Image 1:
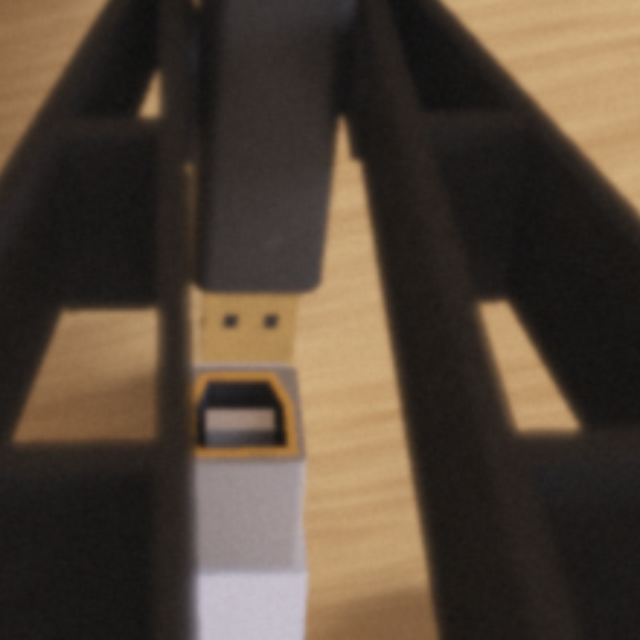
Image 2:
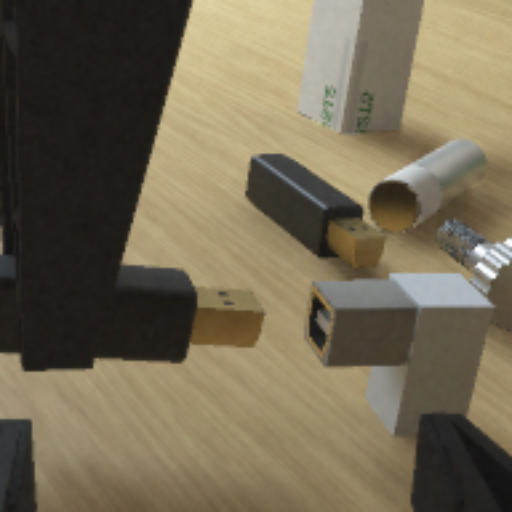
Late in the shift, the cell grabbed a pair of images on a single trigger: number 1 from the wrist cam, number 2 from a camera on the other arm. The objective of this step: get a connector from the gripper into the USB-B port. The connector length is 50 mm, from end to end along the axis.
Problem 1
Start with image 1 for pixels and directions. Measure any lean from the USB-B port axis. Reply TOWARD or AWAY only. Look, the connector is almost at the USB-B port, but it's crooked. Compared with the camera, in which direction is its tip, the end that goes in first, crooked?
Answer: AWAY

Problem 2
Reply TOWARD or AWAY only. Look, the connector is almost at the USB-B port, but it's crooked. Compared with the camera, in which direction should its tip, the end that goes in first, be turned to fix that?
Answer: TOWARD

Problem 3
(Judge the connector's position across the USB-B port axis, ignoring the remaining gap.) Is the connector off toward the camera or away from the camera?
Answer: toward the camera

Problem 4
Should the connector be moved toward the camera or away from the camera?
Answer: away from the camera

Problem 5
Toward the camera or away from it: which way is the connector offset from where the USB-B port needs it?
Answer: Toward

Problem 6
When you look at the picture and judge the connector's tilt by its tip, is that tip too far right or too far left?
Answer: The tip is too far left.

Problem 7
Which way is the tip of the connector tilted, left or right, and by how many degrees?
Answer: Left, 2 degrees
